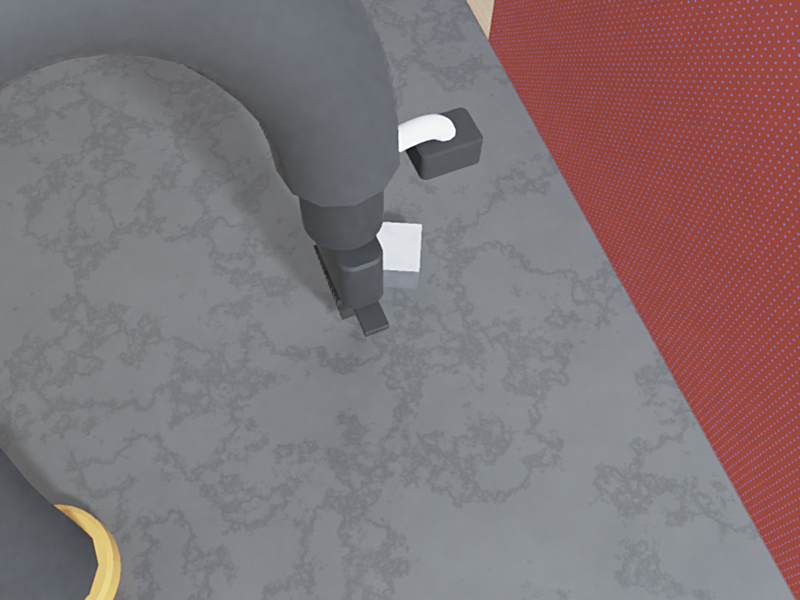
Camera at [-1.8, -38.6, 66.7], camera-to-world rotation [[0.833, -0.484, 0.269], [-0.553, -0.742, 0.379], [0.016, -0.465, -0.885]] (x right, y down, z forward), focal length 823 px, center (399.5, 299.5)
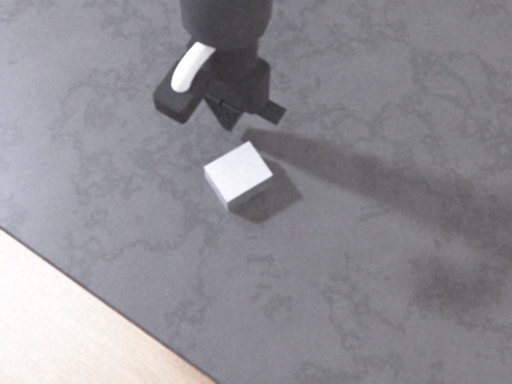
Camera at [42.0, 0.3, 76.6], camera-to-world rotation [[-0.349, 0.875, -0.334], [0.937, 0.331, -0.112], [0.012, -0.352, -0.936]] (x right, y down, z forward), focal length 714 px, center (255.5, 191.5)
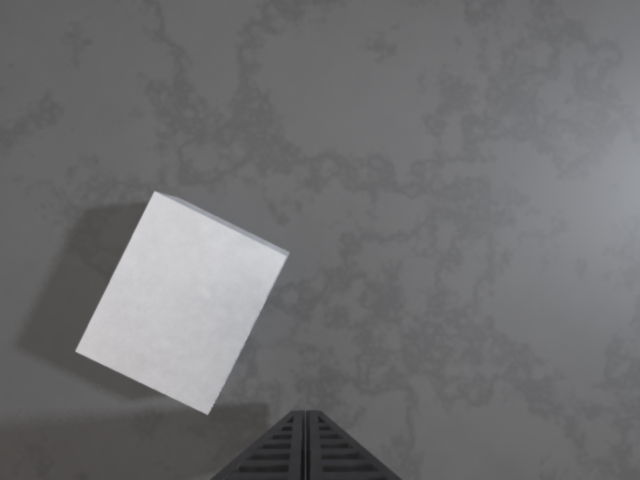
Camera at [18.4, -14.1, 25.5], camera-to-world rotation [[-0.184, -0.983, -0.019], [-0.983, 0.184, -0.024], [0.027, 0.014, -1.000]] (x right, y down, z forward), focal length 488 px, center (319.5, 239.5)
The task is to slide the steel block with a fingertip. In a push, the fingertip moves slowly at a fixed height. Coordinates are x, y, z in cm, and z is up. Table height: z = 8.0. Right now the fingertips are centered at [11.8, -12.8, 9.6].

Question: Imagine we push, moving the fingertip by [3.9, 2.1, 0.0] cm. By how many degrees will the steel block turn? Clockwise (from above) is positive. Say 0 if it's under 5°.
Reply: 0

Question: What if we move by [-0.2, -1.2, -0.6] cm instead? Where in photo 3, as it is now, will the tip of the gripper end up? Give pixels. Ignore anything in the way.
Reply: [341, 428]
